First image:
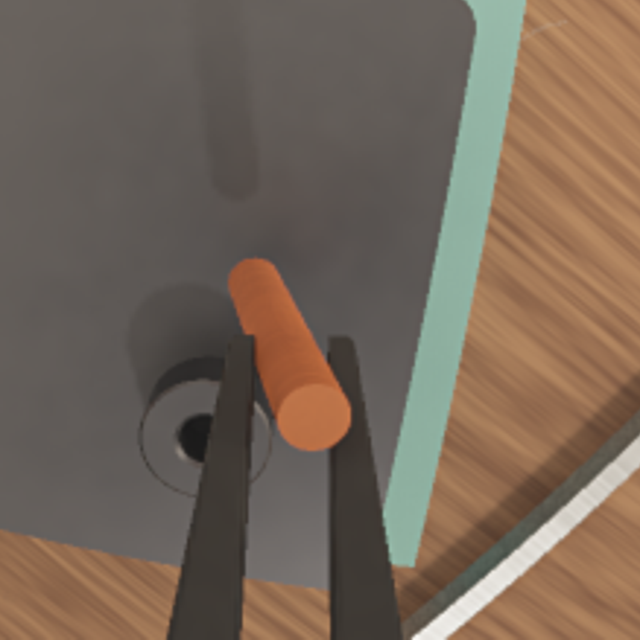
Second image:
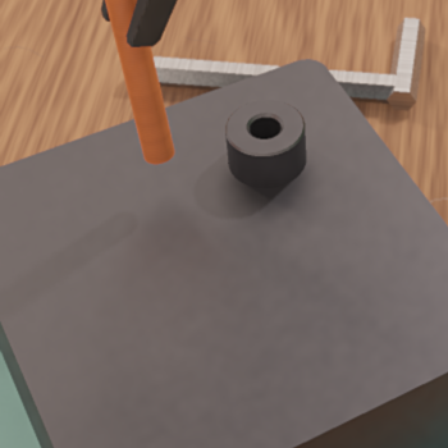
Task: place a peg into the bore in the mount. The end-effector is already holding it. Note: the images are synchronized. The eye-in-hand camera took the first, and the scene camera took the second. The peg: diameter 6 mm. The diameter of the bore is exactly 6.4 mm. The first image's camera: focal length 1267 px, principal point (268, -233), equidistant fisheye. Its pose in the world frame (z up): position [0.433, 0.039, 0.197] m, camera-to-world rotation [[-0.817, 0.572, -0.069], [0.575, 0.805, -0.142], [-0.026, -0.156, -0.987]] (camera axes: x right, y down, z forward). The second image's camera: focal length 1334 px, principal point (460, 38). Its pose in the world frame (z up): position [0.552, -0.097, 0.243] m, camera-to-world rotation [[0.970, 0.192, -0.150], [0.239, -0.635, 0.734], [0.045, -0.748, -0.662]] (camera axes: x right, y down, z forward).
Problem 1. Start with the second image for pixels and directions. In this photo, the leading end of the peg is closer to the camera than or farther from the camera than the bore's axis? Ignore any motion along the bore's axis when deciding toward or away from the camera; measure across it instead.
Closer
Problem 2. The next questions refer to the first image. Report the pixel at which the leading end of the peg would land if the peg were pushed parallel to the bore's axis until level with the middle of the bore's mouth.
(254, 281)
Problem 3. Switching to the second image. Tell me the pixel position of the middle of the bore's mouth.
(265, 126)
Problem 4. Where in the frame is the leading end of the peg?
(159, 154)
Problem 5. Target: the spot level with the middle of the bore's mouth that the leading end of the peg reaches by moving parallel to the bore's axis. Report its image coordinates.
(159, 156)
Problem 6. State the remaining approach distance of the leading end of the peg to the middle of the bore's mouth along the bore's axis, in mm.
0.6 mm
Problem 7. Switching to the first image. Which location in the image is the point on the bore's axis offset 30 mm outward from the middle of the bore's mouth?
(182, 547)
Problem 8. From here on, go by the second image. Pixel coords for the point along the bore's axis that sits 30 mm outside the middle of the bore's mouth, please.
(256, 13)
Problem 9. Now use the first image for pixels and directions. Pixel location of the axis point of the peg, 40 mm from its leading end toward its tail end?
(302, 390)
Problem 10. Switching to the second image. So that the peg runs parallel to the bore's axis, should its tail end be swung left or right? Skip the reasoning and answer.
Right
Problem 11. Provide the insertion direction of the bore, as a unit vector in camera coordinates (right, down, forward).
[-0.05, 0.75, 0.66]
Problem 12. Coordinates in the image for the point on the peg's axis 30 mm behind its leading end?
(129, 29)
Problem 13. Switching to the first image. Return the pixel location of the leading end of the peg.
(253, 282)
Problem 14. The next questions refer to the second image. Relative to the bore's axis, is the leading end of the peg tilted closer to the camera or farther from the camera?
Closer
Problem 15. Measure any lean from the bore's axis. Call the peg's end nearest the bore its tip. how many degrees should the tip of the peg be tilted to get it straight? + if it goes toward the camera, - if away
-7°
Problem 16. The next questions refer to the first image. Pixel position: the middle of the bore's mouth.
(204, 441)
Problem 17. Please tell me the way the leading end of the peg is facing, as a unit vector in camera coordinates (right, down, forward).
[-0.12, 0.16, 0.98]
